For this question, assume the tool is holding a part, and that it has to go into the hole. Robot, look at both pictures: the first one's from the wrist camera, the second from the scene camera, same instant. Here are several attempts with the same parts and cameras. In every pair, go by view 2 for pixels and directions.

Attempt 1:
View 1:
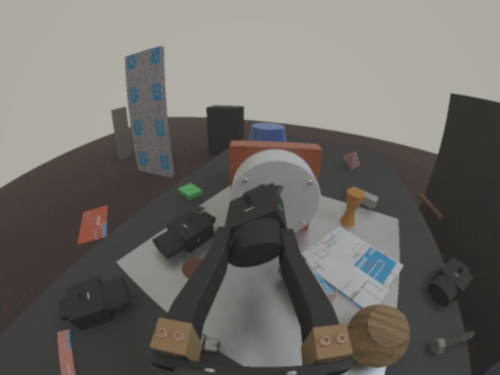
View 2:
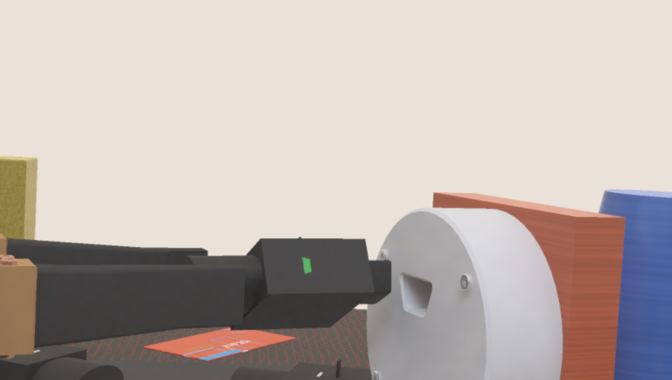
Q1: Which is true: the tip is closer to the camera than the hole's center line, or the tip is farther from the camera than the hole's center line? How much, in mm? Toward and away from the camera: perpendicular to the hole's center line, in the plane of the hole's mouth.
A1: 15 mm farther
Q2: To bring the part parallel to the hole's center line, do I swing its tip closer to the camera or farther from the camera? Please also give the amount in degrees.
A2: 0°
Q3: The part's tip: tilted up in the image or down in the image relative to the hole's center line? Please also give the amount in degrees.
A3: 0°

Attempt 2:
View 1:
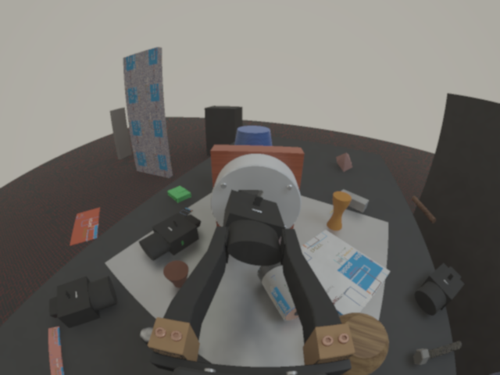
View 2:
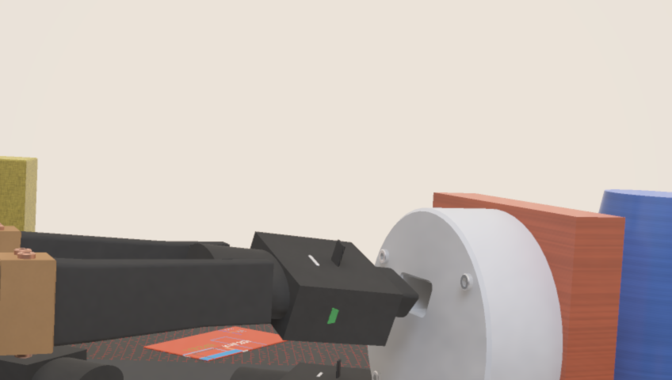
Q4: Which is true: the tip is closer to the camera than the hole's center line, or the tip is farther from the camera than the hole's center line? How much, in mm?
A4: 0 mm
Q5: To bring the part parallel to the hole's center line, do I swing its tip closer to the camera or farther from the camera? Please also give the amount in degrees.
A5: 6° closer
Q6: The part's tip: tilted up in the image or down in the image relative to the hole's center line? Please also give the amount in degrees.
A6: 5° down

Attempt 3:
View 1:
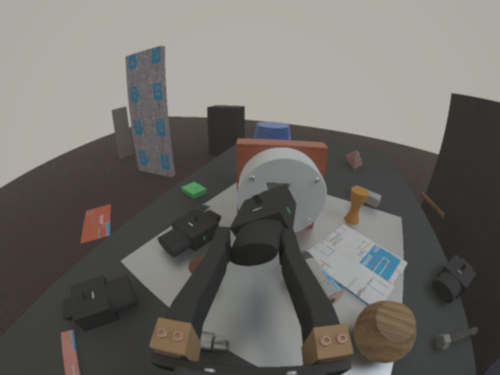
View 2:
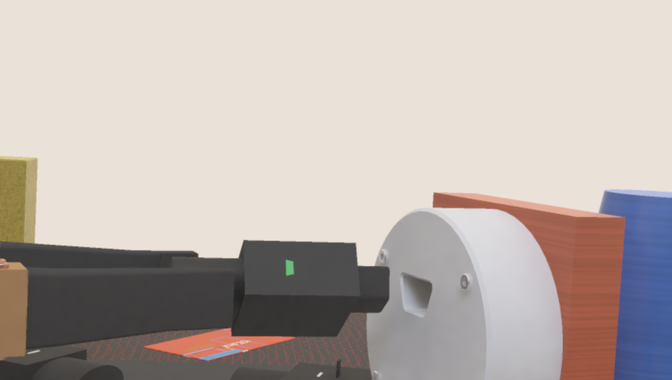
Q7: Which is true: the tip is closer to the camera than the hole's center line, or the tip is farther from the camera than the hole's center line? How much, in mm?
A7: 6 mm farther
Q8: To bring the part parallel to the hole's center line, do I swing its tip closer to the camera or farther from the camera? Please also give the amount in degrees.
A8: 12° farther
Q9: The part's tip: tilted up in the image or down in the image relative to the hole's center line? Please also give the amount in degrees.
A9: 2° down
